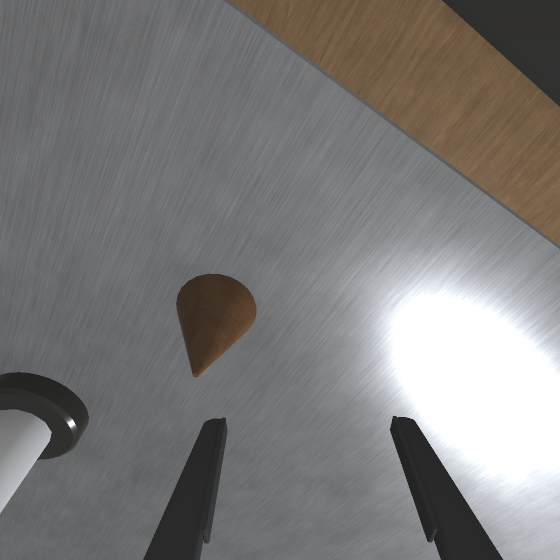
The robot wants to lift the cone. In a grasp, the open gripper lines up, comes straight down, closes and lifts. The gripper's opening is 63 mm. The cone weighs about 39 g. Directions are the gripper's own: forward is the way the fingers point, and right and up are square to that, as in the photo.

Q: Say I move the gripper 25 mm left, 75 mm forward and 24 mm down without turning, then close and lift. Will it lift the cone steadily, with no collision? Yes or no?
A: No
